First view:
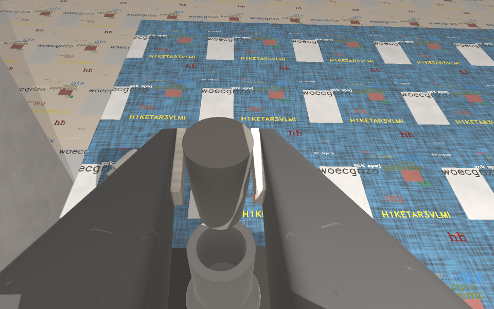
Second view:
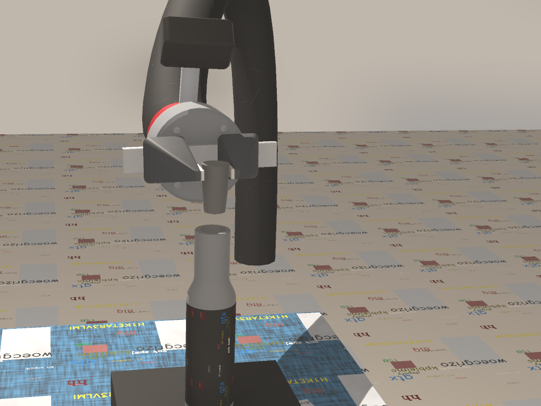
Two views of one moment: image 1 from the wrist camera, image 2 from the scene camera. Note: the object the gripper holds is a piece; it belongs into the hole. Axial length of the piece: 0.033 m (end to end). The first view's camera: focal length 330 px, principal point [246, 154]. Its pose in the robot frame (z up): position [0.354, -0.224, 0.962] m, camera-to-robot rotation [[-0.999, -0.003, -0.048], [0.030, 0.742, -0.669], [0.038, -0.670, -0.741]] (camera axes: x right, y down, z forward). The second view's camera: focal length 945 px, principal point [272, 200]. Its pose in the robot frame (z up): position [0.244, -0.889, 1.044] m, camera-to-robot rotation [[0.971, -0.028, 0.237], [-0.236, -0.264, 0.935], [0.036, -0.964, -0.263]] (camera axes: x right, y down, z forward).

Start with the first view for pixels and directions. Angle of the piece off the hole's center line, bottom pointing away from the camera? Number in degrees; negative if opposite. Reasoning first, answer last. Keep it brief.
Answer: Bottom at [220, 210]
30 mm back along its center line: [218, 148]
If it were straight, that would be at [218, 148]
The difference has a component of 0.0 px towards the camera
At about 2.74 px/mm, that's 0.0 / 2.74 = 0.0 mm
Its back end leans asin(0.0 / 30) = 0° that way
So: 0
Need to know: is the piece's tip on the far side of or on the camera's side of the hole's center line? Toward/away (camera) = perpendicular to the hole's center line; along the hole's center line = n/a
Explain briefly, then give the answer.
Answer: The first view: bottom at [220, 210], hole at [221, 246]
The second view: bottom at [214, 211], hole at [212, 229]
Let g be the gap along the axis, d the offset away from the first view's camera, and s the offset to the right in the first view
s ≈ 0.3 mm
In the first view it looks 11.7 mm out along the axis: 0.45 g + 0.89 d = 11.7
In the second view it looks 12.5 mm out along the axis: 0.96 g - 0.29 d - 0.07 s = 12.5
Solving: g = 14.8 mm, d = 5.7 mm
So: Far side
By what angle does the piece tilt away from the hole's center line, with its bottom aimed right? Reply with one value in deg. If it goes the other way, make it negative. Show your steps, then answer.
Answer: Bottom at [220, 210]
30 mm back along its center line: [218, 148]
If it were straight, that would be at [218, 148]
The difference has a component of 0.0 px right
At about 3.77 px/mm, that's 0.0 / 3.77 = 0.0 mm
Its back end leans asin(0.0 / 30) = 0° that way
So: 0
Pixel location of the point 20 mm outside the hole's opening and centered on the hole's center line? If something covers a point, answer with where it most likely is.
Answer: [220, 216]
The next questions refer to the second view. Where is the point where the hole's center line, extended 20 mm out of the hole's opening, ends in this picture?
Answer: [213, 201]
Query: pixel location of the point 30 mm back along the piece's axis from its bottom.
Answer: [215, 167]
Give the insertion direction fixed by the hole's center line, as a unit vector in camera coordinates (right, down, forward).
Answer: [-0.04, 0.96, 0.26]
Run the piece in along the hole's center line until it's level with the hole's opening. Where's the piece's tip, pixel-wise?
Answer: [214, 231]
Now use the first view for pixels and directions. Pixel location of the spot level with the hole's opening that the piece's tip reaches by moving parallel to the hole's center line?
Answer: [221, 232]
